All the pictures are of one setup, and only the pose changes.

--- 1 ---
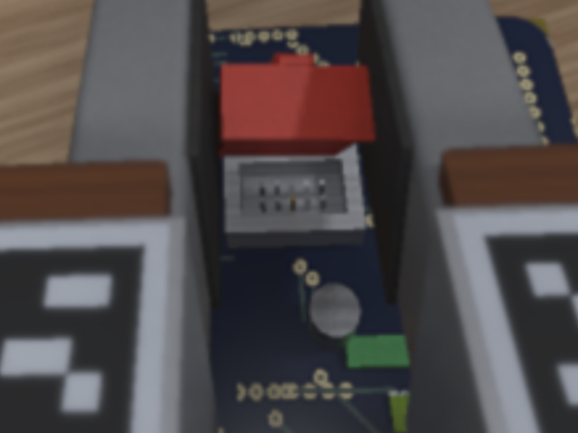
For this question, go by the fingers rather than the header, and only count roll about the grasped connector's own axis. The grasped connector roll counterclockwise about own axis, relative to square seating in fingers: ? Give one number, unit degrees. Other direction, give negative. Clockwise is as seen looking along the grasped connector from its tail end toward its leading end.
-1
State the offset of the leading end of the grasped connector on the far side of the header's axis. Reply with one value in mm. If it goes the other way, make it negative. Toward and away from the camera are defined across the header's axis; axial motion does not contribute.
-0.7
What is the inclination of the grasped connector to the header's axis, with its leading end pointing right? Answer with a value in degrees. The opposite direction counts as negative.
-10
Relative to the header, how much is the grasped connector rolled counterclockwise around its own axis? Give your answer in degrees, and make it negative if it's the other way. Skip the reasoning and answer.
0

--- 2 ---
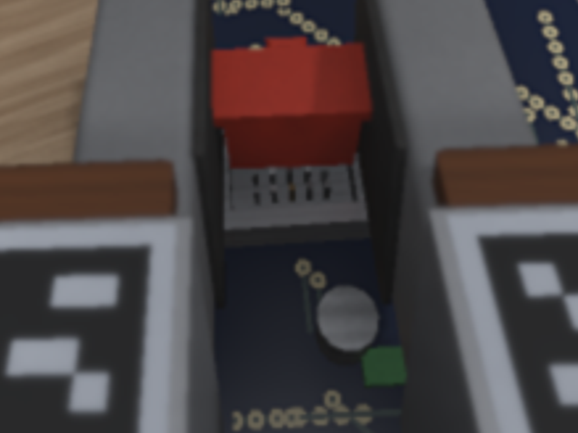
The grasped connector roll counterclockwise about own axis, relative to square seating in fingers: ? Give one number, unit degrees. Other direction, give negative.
0
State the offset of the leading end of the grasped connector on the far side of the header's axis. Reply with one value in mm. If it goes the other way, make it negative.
+2.0
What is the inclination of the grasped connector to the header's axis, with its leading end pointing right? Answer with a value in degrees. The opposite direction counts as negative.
0
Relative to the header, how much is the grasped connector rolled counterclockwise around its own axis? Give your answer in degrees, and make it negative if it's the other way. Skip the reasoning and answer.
-2

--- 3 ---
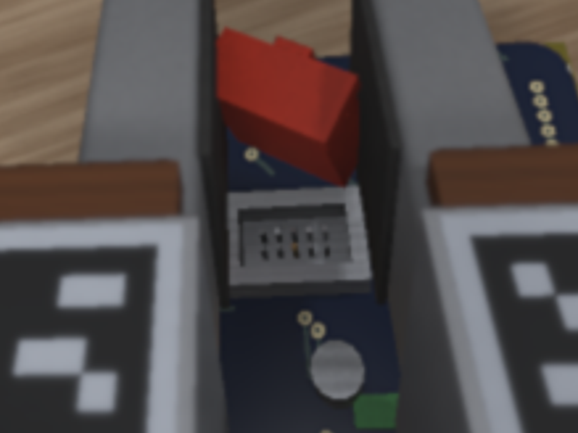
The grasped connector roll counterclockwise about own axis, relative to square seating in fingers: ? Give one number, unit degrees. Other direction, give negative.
-31
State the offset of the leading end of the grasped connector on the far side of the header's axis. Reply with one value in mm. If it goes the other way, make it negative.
+3.7
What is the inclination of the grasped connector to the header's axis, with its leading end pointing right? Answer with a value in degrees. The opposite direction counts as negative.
+9
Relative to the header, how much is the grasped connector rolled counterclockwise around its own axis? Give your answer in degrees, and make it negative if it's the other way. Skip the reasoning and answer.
-31

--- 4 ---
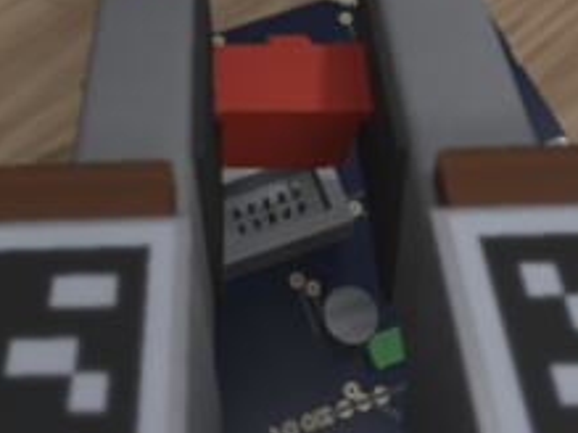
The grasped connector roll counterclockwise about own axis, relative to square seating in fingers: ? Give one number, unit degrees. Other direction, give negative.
0
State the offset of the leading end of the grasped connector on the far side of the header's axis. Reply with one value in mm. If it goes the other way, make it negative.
+1.1
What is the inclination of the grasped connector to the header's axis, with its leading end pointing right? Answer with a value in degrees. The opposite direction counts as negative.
-5
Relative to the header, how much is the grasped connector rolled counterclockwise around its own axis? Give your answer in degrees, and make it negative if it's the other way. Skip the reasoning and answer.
-17

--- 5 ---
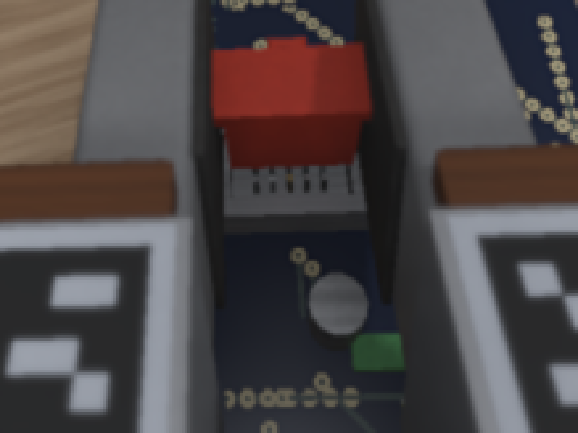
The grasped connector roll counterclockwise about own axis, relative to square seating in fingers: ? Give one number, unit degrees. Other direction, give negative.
0
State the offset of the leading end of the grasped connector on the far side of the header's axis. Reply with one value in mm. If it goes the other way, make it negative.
0.0
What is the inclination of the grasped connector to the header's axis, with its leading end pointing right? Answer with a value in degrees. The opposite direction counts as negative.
0
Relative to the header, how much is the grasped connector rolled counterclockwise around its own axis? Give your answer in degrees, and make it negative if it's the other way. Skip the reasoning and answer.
0

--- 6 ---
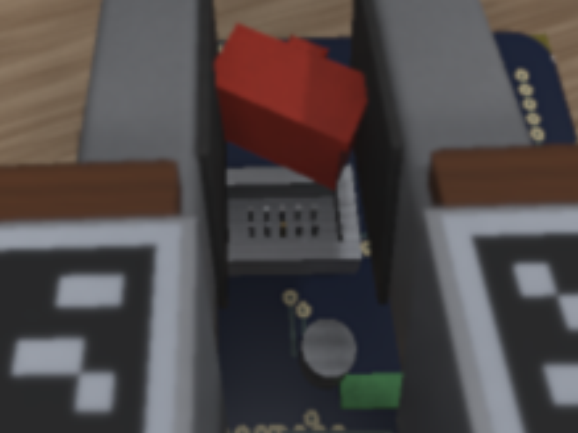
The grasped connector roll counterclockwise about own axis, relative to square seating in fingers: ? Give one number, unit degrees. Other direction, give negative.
-28
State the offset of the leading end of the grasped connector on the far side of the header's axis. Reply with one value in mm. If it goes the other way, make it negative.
+2.4
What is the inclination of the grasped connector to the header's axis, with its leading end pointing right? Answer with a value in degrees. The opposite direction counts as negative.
+2
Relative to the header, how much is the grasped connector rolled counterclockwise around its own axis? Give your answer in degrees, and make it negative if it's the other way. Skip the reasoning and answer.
-28

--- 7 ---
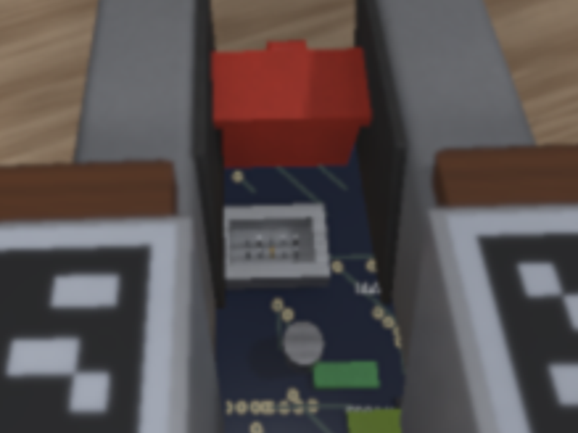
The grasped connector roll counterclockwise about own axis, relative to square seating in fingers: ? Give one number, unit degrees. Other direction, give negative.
0
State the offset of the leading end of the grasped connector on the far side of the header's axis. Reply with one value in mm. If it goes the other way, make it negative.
-4.2
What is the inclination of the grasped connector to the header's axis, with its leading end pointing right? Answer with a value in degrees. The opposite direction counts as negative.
-3
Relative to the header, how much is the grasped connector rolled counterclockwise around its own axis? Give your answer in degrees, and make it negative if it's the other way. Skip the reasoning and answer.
0
